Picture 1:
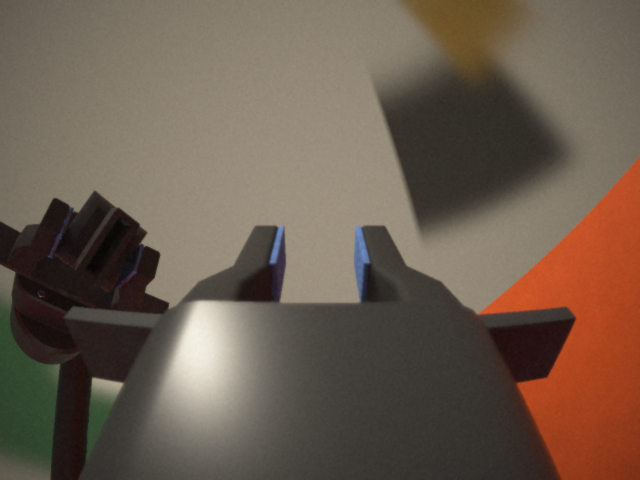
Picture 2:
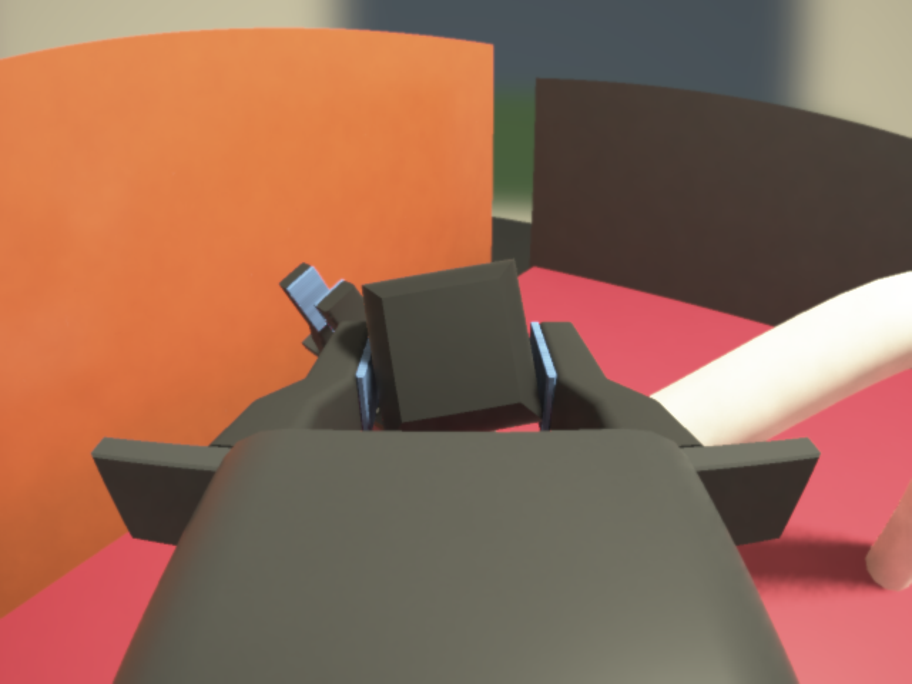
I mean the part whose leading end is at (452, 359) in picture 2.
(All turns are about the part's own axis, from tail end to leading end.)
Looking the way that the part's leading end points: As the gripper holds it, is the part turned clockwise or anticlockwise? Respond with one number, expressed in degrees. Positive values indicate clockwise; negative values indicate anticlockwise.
-10
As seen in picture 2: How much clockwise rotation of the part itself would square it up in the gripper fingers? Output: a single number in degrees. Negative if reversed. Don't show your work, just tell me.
10
